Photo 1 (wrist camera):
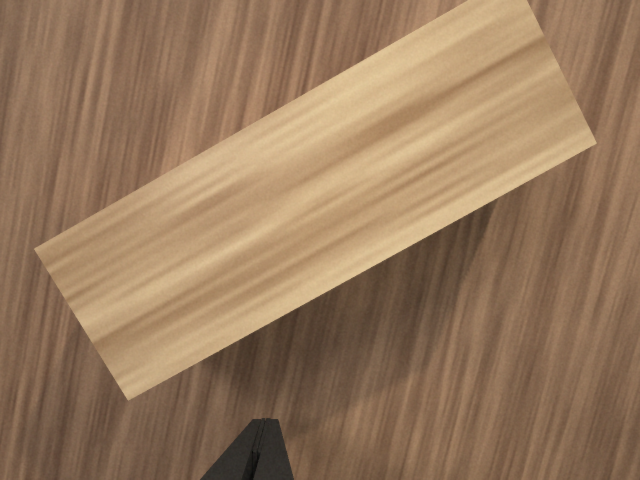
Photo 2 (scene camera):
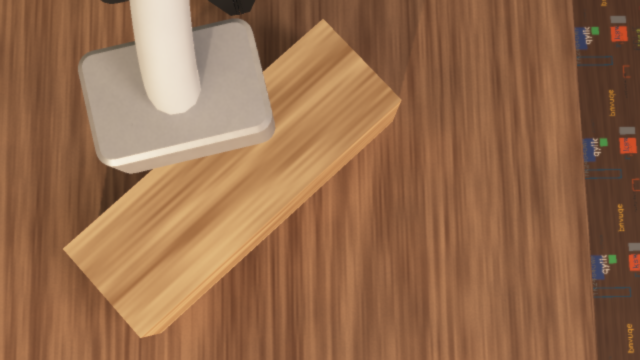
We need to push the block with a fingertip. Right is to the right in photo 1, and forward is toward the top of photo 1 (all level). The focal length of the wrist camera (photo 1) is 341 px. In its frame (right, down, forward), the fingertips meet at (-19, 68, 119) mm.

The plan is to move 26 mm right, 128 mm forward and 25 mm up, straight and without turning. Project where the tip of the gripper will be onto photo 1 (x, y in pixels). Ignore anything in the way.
(348, 8)

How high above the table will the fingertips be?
40 mm

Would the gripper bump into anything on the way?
Yes.
